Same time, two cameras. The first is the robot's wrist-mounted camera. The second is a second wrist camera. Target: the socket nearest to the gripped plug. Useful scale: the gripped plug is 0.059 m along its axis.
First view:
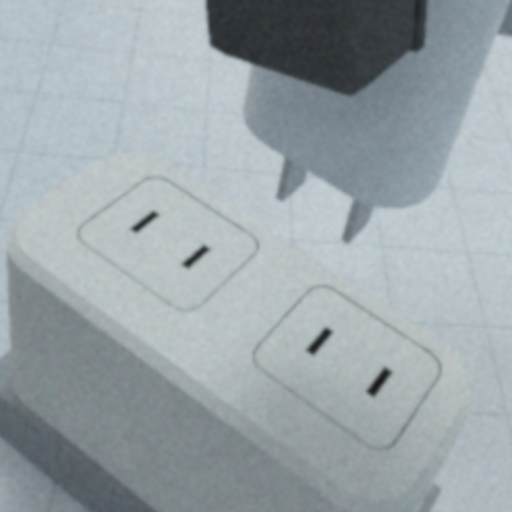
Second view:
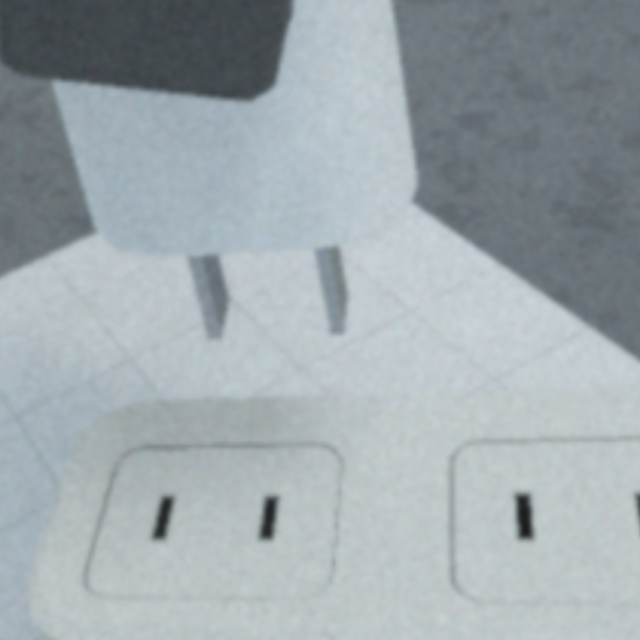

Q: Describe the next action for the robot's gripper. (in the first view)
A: Move the gripped plug 11.8 mm right and 4.2 mm closer to the camera. Then push it straight in.
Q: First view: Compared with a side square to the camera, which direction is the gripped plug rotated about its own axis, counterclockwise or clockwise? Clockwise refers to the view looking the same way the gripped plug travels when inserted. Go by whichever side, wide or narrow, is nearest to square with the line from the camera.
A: clockwise
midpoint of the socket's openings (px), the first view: [349, 361]
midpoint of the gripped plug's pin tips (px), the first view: [321, 211]
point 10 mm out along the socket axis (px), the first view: [361, 326]
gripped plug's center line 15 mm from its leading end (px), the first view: [340, 143]
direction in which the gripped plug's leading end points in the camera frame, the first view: [-0.22, 0.77, 0.59]
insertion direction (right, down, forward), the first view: [-0.22, 0.77, 0.59]
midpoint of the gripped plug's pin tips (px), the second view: [279, 319]
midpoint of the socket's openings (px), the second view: [215, 517]
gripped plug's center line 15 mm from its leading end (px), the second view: [253, 201]
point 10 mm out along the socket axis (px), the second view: [198, 454]
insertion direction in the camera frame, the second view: [0.21, 0.86, 0.46]
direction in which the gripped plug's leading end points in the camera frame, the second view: [0.21, 0.86, 0.46]
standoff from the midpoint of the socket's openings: 29.1 mm
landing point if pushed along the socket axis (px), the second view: [322, 517]
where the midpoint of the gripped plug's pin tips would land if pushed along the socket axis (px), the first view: [291, 321]
